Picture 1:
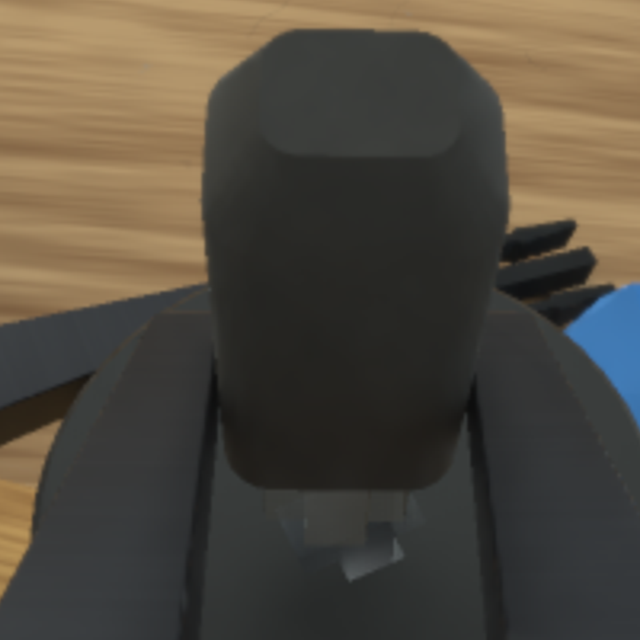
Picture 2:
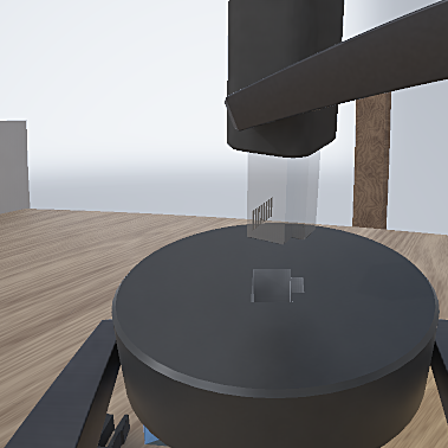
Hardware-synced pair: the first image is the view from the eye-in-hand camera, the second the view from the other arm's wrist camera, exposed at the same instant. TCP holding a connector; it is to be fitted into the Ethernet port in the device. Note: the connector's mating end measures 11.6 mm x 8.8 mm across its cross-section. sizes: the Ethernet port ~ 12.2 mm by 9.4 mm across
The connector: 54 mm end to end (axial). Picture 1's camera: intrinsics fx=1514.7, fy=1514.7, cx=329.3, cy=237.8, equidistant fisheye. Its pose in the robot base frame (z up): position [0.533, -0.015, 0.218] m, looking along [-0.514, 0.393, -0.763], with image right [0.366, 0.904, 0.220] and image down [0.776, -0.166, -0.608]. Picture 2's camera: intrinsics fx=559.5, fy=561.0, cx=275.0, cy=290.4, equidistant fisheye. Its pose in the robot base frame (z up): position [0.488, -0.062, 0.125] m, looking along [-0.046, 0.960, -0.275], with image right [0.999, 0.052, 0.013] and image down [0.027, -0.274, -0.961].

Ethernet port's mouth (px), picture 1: (350, 516)
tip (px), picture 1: (334, 485)
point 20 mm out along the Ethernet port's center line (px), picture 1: (351, 420)
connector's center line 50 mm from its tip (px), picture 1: (356, 136)
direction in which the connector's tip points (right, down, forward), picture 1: [-0.02, 0.53, 0.85]
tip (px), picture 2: (279, 229)
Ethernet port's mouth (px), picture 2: (271, 284)
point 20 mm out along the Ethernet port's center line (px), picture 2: (271, 180)
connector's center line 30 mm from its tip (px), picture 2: (286, 49)
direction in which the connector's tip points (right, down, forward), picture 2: [-0.03, 0.87, 0.49]
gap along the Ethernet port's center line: 12 mm
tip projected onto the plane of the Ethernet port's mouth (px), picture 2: (279, 290)
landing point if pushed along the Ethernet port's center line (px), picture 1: (335, 538)
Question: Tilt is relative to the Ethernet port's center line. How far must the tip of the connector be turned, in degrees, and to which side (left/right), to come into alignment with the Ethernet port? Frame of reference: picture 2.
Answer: 2 degrees, right
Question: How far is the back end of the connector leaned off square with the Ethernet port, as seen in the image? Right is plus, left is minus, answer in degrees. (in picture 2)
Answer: 2°
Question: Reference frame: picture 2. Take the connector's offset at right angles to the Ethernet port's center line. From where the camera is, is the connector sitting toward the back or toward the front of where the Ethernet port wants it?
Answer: front
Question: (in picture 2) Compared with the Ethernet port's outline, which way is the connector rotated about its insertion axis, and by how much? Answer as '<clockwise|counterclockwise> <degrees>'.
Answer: clockwise 25
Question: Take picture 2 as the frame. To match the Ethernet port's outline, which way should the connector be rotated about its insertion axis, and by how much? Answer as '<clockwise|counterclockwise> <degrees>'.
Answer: counterclockwise 25
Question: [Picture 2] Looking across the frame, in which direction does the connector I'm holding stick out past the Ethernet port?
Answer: To the right.
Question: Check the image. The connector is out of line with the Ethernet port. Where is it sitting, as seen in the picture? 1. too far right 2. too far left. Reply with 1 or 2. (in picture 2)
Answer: 1
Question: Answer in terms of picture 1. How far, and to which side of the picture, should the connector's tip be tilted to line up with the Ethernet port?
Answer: 2° to the right
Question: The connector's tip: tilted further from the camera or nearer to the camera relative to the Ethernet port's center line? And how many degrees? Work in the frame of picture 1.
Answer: further, 1 deg
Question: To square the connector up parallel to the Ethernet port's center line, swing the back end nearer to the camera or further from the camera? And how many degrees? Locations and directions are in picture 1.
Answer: further, 1 deg
